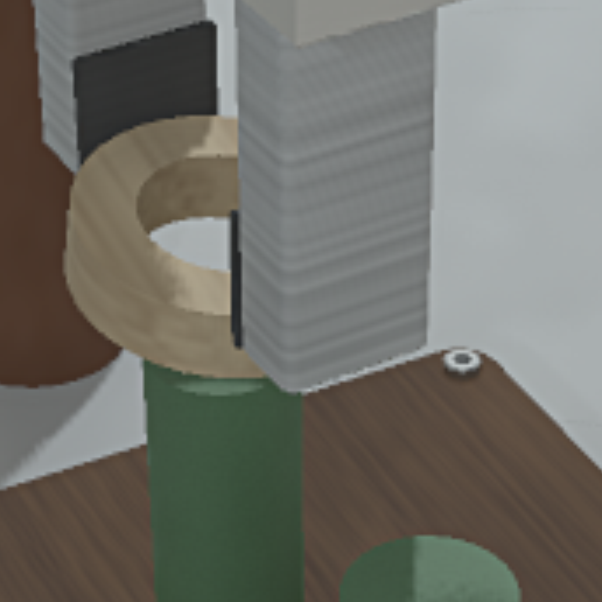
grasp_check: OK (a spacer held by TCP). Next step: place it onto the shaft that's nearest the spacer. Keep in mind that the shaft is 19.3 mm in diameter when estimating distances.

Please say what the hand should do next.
Tilt the spacer's top 7.4 deg left and 5.8 deg to the far side, pivoting on its lower end. Then slide it straight on.
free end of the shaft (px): (221, 346)
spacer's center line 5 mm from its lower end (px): (224, 242)
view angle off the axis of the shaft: 54.1 deg
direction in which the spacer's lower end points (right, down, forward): [-0.12, 0.72, 0.69]
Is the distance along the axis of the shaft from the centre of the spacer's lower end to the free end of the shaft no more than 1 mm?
no
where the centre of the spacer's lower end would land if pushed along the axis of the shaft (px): (221, 346)
